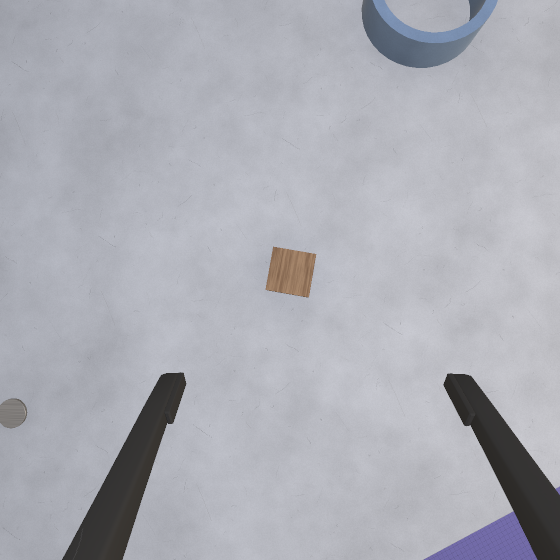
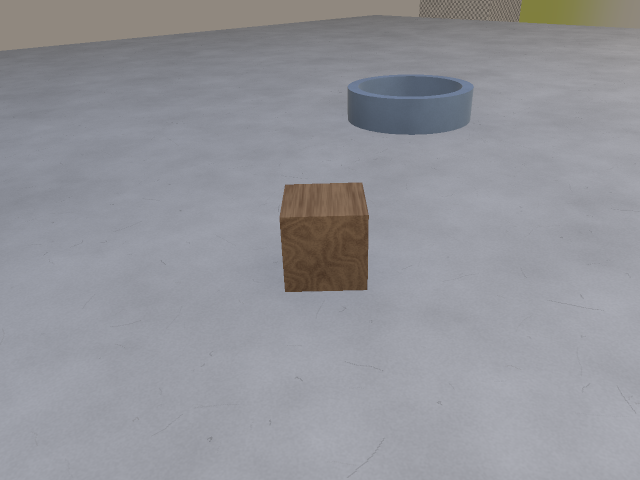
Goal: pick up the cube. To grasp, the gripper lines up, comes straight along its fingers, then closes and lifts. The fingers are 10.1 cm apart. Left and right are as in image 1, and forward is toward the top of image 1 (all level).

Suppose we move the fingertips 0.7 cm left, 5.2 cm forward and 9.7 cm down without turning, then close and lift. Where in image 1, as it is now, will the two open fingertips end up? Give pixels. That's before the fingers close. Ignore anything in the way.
(221, 268) and (364, 267)

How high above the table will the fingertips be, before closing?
1.6 cm

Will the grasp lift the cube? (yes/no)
yes
